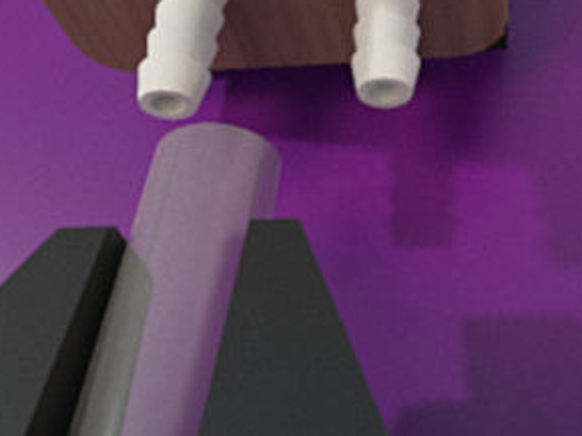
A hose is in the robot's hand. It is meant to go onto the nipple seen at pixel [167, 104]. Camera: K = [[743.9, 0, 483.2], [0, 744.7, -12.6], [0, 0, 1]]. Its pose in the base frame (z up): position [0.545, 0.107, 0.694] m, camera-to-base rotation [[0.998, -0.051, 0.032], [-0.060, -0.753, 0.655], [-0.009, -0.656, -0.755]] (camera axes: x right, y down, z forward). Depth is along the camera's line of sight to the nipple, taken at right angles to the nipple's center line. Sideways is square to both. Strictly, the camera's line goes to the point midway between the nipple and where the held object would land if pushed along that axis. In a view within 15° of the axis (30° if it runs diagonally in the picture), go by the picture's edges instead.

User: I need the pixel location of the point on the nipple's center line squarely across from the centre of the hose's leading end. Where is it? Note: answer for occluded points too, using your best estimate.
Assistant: (148, 182)
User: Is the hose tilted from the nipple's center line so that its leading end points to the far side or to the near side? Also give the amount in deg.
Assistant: 3° to the far side
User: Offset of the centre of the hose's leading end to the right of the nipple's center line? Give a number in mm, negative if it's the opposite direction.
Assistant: 7.2
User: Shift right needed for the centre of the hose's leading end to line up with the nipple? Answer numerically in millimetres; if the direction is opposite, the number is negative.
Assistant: -7.2
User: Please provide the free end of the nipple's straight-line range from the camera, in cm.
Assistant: 10.6 cm
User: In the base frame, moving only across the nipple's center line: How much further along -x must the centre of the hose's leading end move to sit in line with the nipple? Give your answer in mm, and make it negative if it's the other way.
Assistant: 10.0
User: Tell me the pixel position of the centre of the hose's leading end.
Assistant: (220, 156)
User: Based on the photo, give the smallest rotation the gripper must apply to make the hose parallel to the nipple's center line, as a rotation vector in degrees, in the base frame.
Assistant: [4, 0, 1]
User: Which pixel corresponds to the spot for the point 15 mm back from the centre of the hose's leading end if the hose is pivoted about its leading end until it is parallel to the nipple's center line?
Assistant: (195, 289)
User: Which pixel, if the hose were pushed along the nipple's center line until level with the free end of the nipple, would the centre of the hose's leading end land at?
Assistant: (235, 77)
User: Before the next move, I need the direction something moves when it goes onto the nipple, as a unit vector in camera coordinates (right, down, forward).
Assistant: [-0.06, -0.75, 0.65]
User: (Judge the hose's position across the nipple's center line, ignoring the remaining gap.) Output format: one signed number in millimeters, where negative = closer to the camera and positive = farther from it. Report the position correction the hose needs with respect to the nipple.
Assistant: 8.8
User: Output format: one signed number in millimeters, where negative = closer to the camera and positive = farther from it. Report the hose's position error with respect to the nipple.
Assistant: -8.8
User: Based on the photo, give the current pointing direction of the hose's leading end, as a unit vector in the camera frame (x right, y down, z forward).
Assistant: [-0.04, -0.71, 0.70]
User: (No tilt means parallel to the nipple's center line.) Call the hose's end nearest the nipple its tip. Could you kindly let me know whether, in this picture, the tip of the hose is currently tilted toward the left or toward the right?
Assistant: The tip is tilted toward the right.
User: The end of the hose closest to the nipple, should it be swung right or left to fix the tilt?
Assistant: It should be swung left.
